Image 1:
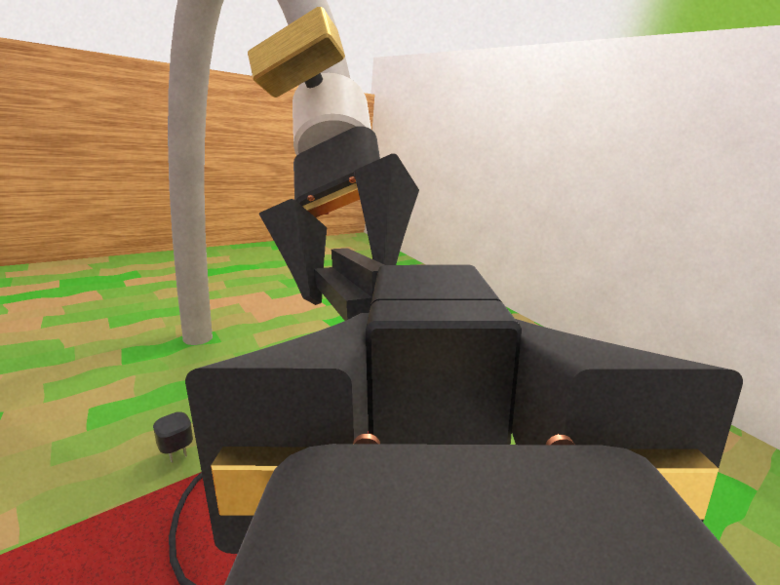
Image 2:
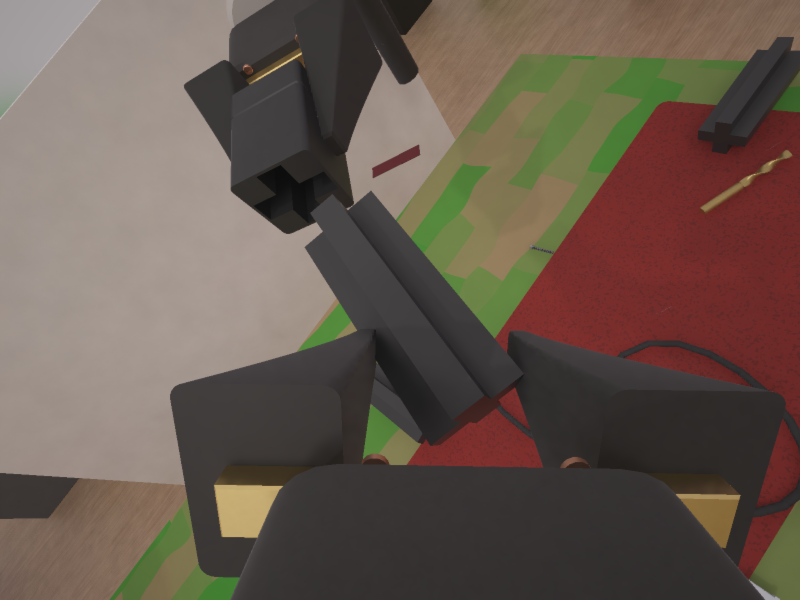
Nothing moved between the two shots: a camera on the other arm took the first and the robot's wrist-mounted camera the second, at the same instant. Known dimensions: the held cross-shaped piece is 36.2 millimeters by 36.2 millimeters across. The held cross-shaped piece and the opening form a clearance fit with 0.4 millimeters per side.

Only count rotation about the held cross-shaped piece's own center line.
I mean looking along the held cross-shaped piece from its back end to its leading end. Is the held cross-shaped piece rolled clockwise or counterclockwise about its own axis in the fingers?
counterclockwise

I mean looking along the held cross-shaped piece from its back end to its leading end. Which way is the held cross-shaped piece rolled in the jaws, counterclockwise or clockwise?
counterclockwise
